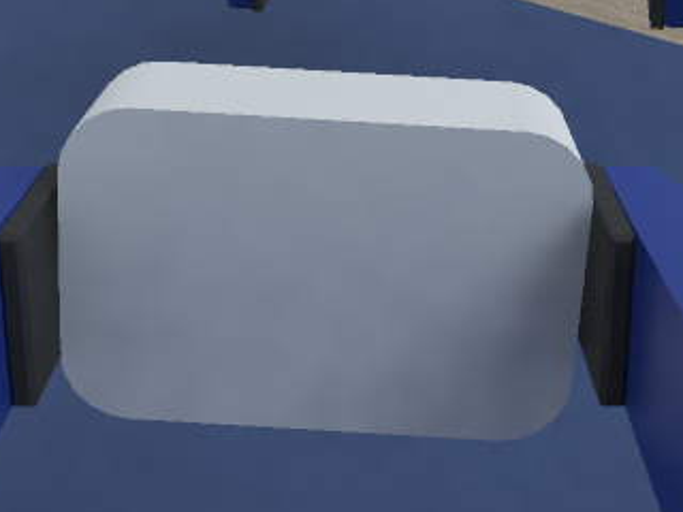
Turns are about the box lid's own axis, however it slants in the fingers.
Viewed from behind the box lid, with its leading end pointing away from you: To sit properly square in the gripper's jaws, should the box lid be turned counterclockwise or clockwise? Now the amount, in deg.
counterclockwise, 3 degrees
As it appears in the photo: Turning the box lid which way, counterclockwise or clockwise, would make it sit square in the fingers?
counterclockwise
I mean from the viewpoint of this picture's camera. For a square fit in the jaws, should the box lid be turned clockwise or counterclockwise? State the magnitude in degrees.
counterclockwise, 3 degrees
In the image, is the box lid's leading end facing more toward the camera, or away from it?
away
